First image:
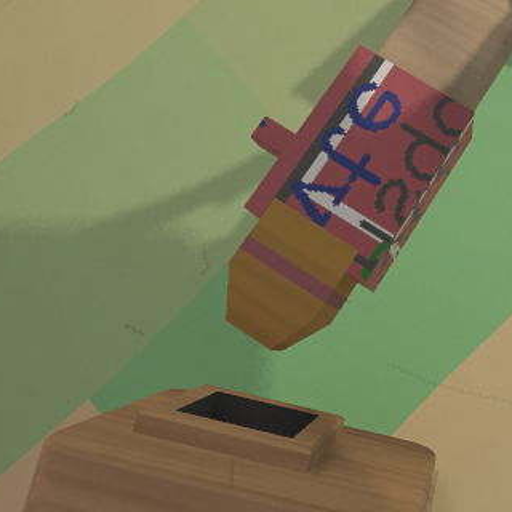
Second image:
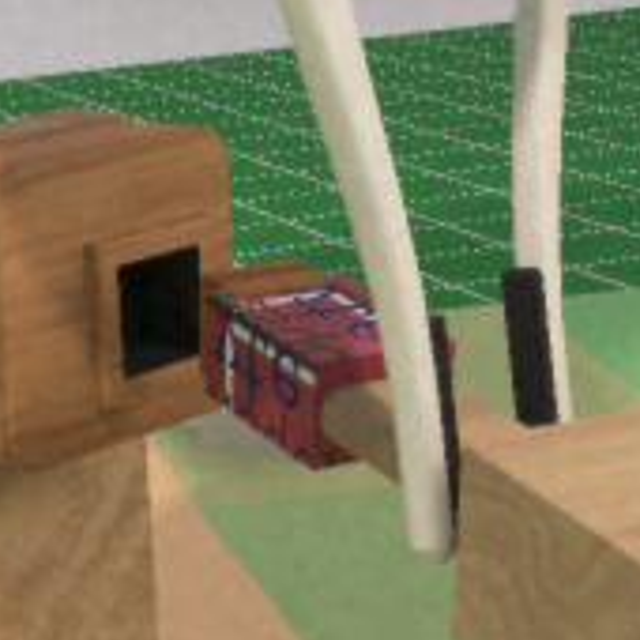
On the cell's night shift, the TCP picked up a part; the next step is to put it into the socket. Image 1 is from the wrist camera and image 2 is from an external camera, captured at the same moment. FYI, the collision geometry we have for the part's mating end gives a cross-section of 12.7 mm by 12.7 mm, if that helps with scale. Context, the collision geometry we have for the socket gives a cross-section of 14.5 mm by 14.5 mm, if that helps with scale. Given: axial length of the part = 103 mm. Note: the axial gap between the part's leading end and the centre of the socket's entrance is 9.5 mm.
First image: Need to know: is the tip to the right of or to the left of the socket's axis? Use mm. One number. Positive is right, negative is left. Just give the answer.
-2.1
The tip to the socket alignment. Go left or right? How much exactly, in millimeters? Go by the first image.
right, 2.1 mm
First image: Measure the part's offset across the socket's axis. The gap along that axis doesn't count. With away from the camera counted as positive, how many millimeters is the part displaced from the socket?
-1.7 mm
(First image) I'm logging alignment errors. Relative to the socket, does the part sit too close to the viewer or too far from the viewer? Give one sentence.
It sits too close to the viewer.
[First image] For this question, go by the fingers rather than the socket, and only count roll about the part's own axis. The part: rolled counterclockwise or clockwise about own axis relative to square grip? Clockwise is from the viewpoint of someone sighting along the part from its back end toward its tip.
counterclockwise
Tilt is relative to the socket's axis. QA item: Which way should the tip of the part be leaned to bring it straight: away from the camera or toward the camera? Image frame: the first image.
The tip should be leaned 3° away from the camera.
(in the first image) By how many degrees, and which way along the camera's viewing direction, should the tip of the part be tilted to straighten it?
3° away from the camera
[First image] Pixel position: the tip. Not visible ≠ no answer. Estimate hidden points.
(254, 336)
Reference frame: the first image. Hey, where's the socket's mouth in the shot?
(252, 413)
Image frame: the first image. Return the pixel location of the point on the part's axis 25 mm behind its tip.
(364, 172)
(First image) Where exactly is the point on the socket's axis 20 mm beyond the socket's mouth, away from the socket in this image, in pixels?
(292, 256)
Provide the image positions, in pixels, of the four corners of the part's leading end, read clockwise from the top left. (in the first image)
(225, 320), (239, 323), (281, 351), (270, 350)
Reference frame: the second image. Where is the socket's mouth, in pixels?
(161, 310)
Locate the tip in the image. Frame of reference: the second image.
(224, 300)
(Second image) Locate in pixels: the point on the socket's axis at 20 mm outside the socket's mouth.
(279, 330)
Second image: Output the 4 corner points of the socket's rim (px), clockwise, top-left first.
(116, 265), (198, 243), (204, 354), (124, 380)
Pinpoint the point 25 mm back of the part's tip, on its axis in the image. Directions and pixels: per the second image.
(324, 365)
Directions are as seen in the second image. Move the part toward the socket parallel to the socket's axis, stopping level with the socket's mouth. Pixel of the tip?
(169, 291)
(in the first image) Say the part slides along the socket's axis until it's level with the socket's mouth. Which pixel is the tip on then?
(234, 413)
